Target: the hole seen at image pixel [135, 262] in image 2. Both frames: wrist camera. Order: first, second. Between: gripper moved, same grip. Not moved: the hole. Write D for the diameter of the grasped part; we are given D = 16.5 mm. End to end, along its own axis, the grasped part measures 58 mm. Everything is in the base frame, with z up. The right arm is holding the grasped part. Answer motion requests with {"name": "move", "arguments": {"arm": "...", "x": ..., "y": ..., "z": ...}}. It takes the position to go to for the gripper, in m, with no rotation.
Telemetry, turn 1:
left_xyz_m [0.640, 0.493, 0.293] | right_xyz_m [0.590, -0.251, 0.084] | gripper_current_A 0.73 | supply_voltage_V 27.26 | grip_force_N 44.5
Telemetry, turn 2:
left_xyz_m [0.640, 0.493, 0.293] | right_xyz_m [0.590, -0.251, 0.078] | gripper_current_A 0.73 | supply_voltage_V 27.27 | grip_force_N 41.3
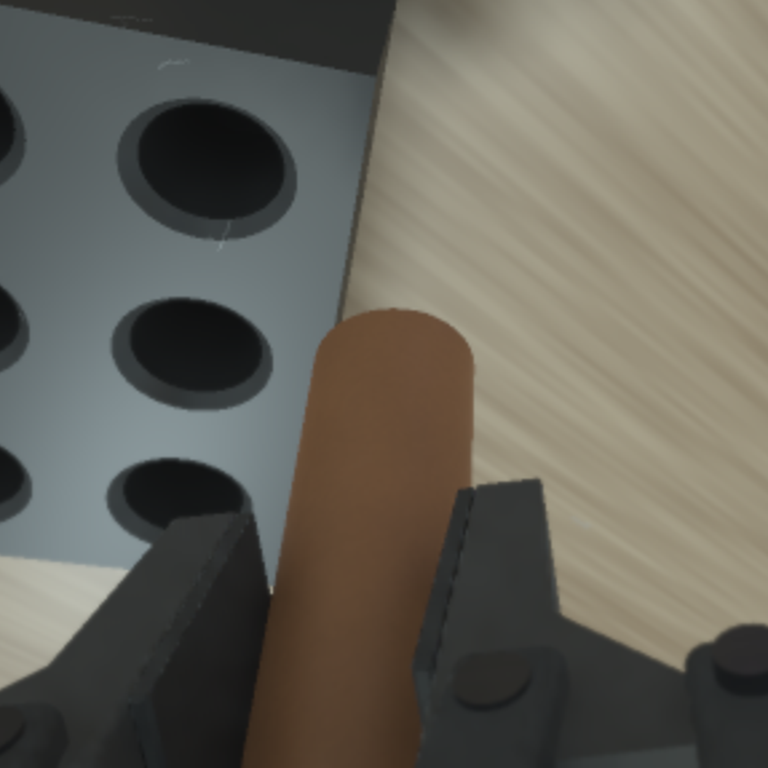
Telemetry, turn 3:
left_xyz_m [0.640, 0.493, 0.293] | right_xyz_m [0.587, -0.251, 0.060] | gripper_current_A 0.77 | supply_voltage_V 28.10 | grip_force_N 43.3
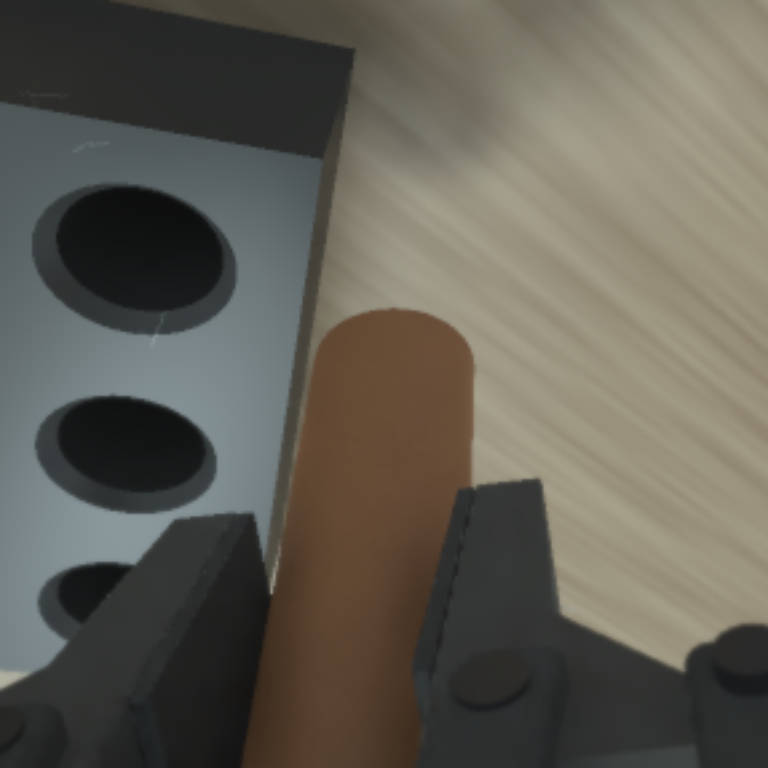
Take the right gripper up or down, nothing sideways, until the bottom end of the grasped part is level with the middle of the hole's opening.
{"name": "move", "arguments": {"arm": "right", "x": 0.587, "y": -0.251, "z": 0.053}}
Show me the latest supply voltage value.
28.10 V
